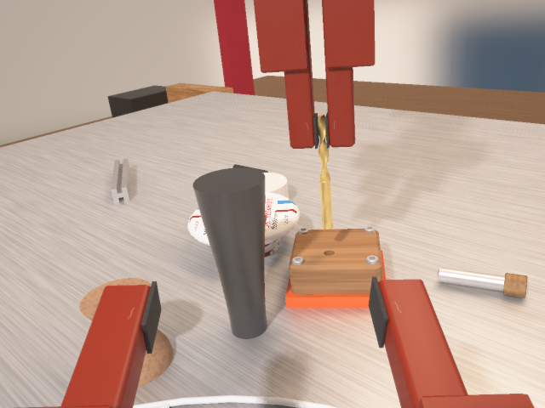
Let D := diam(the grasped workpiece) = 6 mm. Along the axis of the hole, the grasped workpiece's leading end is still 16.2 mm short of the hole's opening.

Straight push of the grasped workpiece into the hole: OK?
Yes. It's lined up and straight, so push it straight in.
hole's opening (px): (329,252)
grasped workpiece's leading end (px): (327,228)
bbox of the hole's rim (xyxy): [323, 250, 334, 255]
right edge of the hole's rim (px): (334,252)
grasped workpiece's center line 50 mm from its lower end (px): (323,145)
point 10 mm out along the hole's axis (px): (328,237)
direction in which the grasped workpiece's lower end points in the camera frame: [0.09, 0.92, 0.39]
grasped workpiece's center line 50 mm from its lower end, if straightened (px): (323,145)
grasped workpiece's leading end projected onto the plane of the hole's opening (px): (329,252)
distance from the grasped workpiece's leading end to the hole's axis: 0.1 mm
